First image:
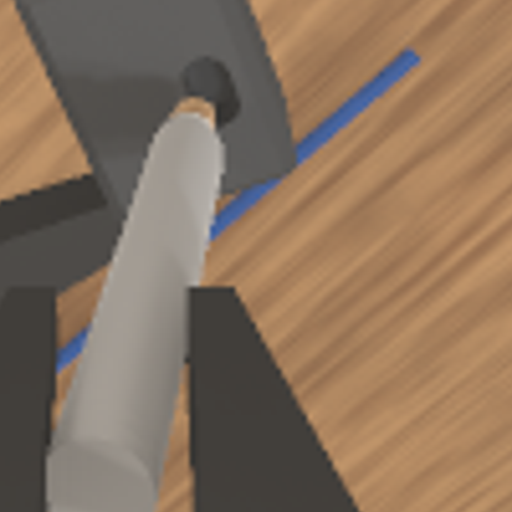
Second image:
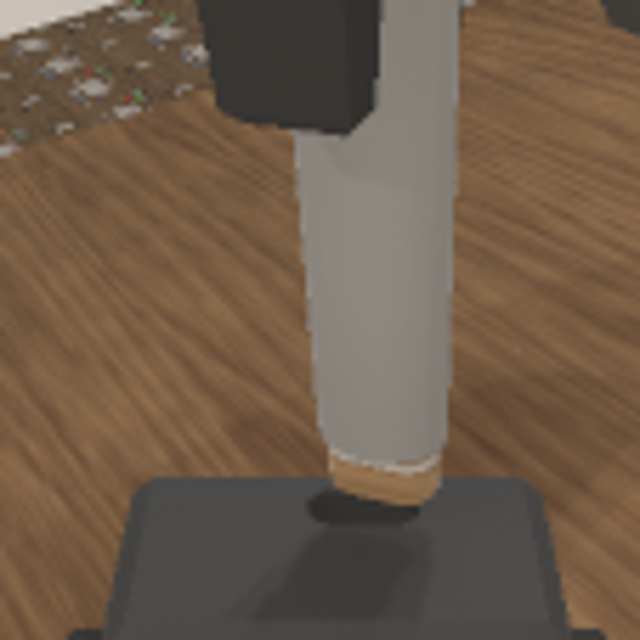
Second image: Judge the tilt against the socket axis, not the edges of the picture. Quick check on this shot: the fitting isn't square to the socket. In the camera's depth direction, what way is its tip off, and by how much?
Away from the camera, 10.1°
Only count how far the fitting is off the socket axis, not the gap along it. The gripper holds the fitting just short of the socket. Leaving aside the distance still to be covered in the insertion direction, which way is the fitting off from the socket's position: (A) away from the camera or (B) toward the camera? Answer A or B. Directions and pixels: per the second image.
B
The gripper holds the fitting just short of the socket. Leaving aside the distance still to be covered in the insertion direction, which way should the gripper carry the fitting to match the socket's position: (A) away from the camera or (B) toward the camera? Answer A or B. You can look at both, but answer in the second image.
A
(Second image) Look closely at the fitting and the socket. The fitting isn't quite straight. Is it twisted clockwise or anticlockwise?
clockwise
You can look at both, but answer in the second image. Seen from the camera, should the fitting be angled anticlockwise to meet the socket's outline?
Yes
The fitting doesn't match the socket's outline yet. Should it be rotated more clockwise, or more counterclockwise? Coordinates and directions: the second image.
It should be rotated more counterclockwise.
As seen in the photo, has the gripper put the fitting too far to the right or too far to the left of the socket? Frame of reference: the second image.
It has put it too far to the right.
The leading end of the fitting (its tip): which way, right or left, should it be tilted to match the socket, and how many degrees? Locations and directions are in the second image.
Left, 2.0°
